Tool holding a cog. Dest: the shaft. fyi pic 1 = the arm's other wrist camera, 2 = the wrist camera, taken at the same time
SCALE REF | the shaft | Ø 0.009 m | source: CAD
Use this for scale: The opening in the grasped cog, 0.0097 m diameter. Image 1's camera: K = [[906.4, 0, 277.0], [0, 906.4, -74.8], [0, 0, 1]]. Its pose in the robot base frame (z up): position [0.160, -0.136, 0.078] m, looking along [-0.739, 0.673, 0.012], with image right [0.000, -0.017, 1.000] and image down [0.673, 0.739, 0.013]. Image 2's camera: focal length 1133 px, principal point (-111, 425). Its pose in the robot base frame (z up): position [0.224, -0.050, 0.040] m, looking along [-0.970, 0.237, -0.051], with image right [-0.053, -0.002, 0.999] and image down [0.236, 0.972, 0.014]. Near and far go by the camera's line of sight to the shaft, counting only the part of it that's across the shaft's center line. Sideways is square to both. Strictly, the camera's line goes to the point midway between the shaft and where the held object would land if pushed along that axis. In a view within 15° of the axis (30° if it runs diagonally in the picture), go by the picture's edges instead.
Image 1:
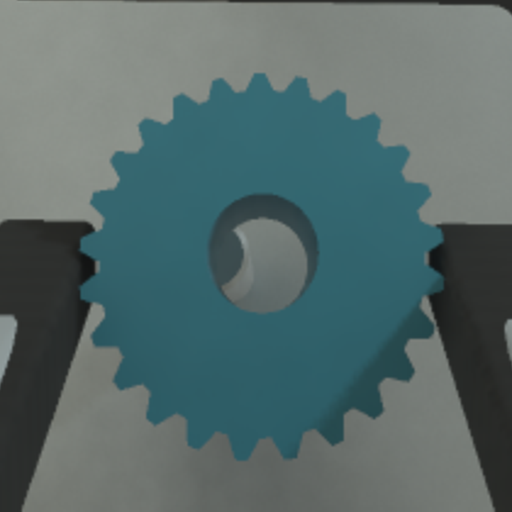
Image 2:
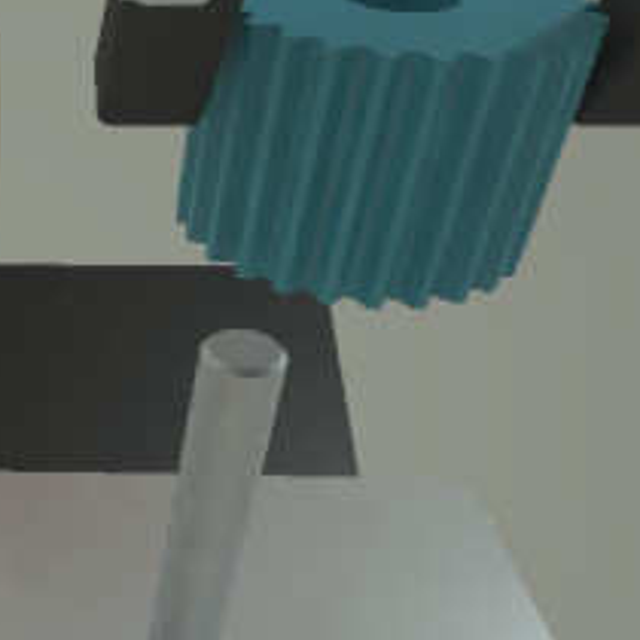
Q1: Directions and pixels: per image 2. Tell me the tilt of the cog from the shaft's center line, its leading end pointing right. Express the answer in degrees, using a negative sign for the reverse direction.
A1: 0
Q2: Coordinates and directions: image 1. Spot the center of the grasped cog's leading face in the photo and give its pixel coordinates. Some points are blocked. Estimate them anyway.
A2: (262, 265)
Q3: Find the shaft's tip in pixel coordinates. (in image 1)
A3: (213, 254)
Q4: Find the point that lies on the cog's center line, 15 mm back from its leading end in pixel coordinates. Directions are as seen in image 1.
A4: (262, 256)
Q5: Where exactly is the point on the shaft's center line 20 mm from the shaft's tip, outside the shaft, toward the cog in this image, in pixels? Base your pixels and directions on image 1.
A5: (203, 241)
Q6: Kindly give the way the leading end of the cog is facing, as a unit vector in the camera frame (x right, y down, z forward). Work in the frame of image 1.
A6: [-0.02, 0.40, 0.92]
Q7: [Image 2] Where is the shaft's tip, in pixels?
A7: (244, 348)
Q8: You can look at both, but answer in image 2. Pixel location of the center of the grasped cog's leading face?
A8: (342, 223)
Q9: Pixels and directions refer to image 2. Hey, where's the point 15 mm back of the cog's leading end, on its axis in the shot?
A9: (381, 68)
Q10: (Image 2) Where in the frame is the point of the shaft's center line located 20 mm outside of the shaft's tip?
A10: (281, 173)
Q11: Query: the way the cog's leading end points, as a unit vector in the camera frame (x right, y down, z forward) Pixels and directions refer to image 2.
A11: [0.02, 0.79, 0.61]
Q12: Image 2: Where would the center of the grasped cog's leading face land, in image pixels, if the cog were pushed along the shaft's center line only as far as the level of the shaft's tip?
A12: (308, 360)
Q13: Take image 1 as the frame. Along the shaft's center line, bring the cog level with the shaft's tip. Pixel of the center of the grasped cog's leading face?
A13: (262, 272)
